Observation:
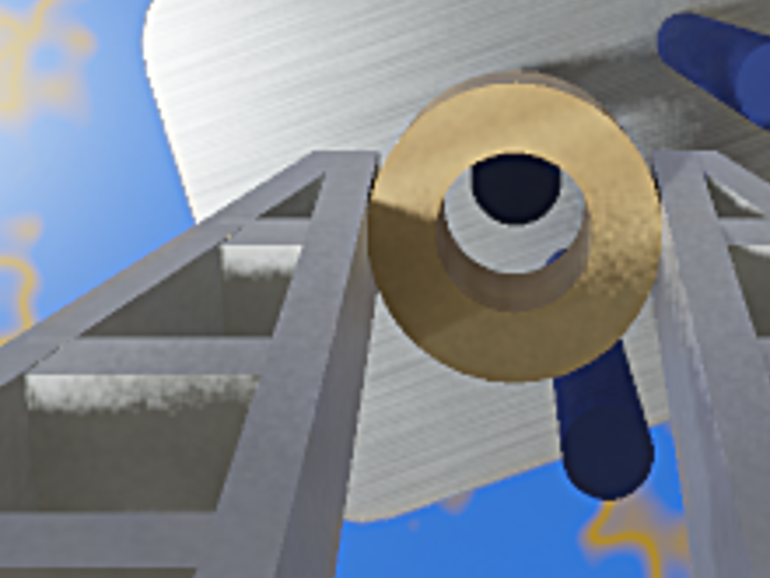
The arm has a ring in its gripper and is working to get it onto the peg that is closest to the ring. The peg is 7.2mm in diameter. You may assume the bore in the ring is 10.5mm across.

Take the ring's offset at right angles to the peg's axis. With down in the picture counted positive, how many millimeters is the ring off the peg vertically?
1.0 mm
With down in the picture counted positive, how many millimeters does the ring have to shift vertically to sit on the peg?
-1.0 mm
